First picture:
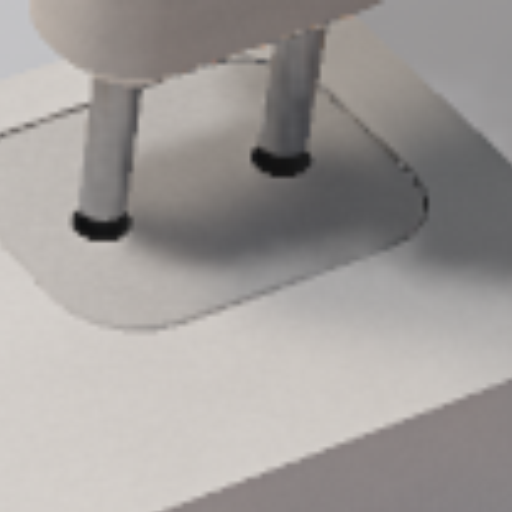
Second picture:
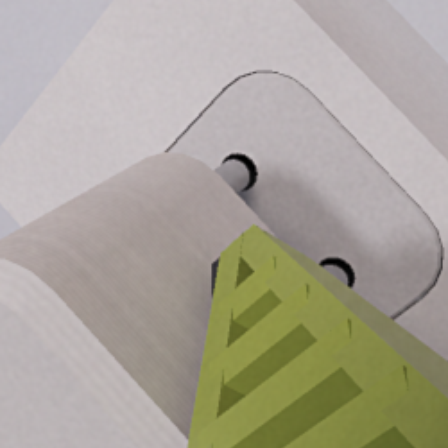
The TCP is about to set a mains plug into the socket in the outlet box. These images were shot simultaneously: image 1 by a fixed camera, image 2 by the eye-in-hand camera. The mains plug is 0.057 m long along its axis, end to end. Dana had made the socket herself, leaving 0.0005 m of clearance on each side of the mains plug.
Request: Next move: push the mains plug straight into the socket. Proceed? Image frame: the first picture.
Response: Yes. It's lined up and straight, so guide it straight in.
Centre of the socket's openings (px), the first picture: [191, 190]
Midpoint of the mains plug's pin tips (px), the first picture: [193, 177]
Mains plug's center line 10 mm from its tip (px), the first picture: [206, 84]
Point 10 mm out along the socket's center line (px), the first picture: [204, 98]
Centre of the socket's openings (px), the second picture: [286, 223]
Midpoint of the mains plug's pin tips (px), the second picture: [283, 226]
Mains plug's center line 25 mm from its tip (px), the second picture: [210, 297]
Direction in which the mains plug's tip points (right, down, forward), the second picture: [0.44, -0.32, 0.84]
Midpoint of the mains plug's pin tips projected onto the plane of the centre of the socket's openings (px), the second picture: [287, 223]
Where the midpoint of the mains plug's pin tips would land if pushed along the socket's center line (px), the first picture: [191, 189]
